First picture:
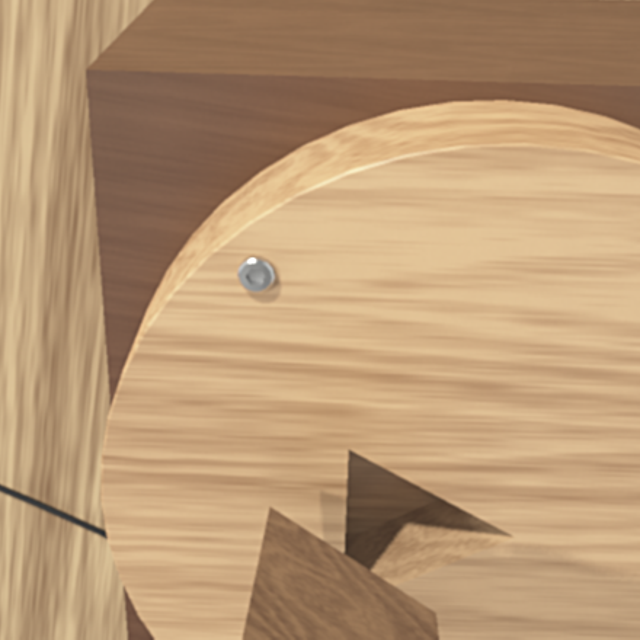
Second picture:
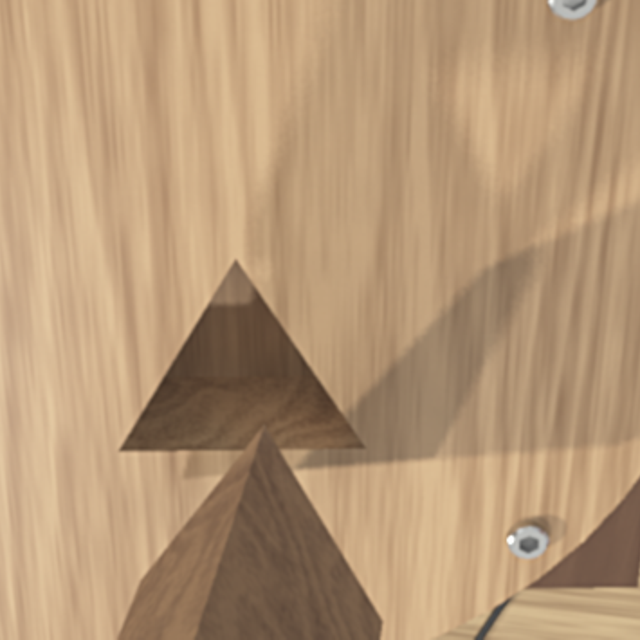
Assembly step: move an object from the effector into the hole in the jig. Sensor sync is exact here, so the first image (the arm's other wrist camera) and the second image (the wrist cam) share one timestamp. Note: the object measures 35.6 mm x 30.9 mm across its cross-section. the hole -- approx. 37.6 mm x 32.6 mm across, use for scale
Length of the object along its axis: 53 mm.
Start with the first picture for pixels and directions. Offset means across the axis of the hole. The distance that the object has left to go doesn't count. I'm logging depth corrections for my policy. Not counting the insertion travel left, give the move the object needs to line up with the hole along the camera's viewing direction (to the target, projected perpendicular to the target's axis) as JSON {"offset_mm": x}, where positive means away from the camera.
{"offset_mm": -2.2}
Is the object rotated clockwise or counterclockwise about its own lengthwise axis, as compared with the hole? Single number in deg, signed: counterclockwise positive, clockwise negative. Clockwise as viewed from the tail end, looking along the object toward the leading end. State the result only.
-2
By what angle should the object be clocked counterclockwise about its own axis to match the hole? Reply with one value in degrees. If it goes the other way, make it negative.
2
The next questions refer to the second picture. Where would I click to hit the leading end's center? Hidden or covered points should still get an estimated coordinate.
(262, 539)
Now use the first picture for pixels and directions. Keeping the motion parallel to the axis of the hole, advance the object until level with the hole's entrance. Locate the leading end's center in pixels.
(323, 543)
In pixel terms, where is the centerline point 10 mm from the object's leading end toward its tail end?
(318, 629)
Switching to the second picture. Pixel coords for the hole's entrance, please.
(239, 389)
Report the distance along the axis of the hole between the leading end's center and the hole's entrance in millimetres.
15.7 mm
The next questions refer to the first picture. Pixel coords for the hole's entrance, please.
(401, 533)
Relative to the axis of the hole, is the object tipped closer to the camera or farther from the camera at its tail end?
closer
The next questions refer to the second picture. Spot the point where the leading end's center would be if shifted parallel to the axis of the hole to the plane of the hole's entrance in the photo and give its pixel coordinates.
(261, 472)
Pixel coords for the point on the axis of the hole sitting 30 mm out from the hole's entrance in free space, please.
(238, 518)
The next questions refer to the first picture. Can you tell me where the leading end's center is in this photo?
(321, 599)
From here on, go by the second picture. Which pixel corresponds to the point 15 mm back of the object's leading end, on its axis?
(240, 613)
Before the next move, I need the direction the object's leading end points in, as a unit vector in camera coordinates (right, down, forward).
[0.23, -0.43, 0.87]
